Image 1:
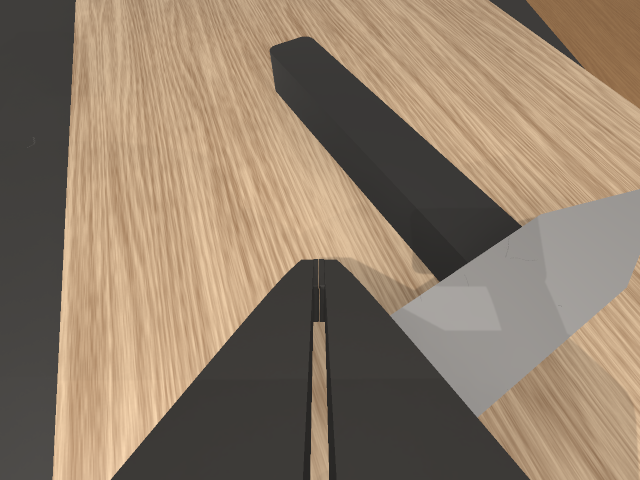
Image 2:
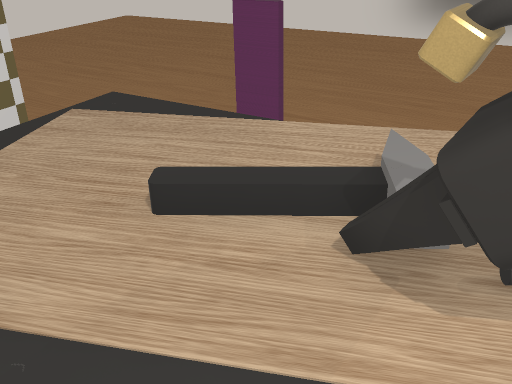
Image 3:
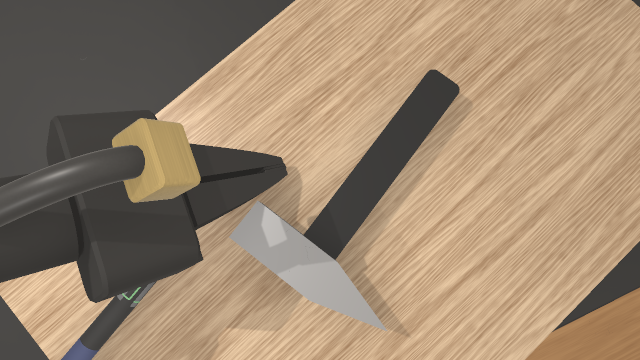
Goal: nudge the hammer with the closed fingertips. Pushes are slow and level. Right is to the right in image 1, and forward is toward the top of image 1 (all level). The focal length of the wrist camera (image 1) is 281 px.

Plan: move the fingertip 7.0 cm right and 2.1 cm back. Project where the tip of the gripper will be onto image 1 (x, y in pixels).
(514, 330)

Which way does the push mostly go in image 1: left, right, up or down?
right

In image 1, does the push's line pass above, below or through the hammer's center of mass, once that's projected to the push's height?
Below it

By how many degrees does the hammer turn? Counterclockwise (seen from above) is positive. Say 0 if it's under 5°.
46
